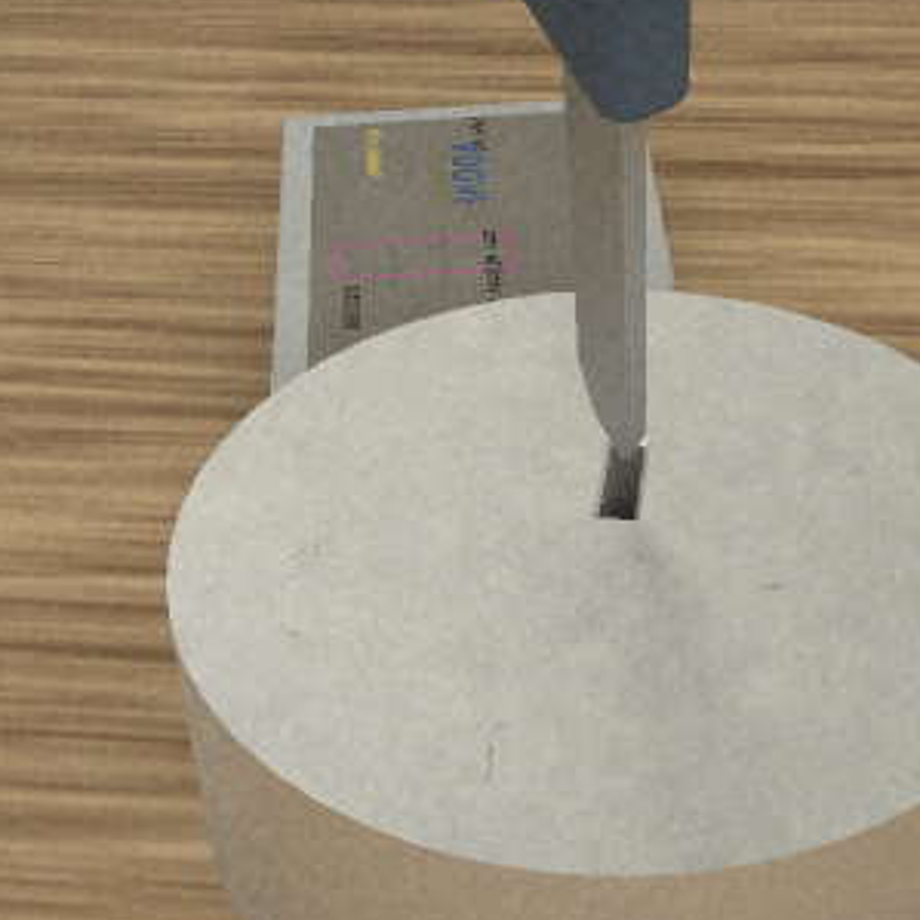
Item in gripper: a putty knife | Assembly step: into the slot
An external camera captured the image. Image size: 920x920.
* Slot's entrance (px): (622,477)
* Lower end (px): (613,435)
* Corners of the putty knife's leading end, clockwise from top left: (594,413), (603,409), (632,456), (622,461)
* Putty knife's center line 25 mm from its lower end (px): (609,298)
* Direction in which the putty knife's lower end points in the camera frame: [0.10, 0.46, 0.88]
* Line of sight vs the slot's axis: 52°
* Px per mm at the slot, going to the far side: 5.4
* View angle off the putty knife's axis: 33°
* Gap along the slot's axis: 7 mm
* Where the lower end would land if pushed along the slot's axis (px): (612,484)
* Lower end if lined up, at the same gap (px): (622,428)
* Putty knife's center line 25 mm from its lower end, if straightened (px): (614,242)
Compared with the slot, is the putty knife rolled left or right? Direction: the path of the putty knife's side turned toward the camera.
Right
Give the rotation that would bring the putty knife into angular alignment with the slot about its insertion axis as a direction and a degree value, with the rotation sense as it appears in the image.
clockwise 32 deg
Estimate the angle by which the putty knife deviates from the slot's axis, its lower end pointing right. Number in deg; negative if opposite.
1
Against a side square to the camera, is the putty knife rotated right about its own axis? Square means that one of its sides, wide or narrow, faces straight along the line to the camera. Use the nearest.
Yes
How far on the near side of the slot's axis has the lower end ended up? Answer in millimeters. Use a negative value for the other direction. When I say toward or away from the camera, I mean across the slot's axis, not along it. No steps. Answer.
1
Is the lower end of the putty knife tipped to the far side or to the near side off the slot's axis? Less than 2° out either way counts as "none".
Far side
